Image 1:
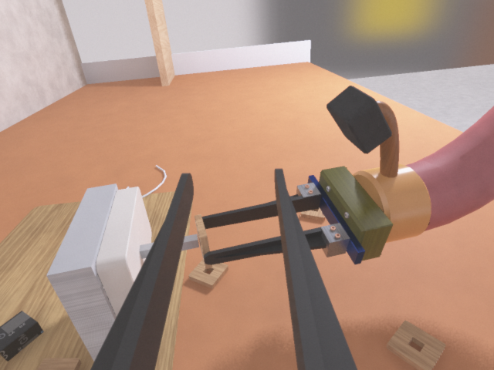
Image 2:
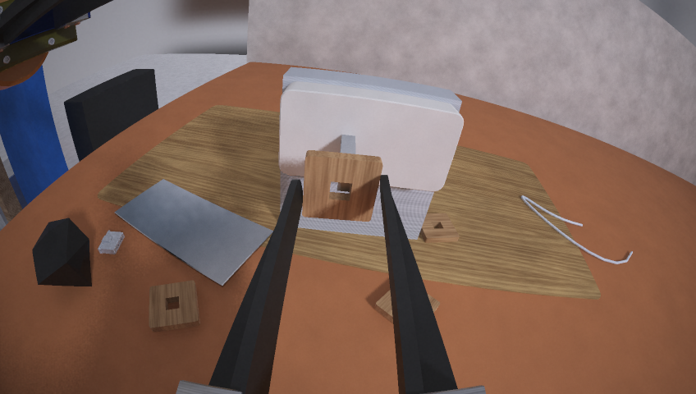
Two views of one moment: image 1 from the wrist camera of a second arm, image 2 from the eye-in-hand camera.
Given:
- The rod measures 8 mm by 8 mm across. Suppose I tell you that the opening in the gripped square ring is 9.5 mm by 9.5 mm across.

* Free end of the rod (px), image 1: (198, 240)
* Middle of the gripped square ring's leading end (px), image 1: (199, 241)
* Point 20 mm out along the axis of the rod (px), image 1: (221, 235)
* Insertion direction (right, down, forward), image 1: [-0.97, 0.18, -0.14]
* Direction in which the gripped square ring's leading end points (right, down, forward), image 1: [-0.96, 0.20, -0.19]
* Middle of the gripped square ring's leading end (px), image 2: (340, 184)
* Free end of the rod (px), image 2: (346, 184)
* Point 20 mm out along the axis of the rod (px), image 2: (345, 211)
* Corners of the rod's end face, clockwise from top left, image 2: (338, 176), (356, 178), (353, 192), (336, 190)
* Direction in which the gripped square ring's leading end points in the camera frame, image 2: [-0.04, -0.59, 0.81]
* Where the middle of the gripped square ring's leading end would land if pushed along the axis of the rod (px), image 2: (340, 182)
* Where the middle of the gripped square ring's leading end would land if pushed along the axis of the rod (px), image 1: (198, 242)
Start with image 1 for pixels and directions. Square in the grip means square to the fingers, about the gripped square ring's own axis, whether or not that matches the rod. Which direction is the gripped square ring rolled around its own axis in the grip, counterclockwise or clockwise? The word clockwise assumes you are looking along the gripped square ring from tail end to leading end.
Clockwise
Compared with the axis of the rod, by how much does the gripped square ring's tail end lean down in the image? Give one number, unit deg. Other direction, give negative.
-2
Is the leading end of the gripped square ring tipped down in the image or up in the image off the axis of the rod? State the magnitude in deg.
Down, 2°
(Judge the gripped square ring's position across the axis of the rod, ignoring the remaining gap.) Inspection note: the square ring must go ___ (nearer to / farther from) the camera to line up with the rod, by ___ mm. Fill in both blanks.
Farther from, 3 mm
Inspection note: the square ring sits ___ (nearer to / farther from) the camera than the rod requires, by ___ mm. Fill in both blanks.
Nearer to, 3 mm
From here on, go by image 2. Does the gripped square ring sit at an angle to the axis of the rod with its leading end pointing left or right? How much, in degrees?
Left, 3°
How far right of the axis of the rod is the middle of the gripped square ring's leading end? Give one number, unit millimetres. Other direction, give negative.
-3
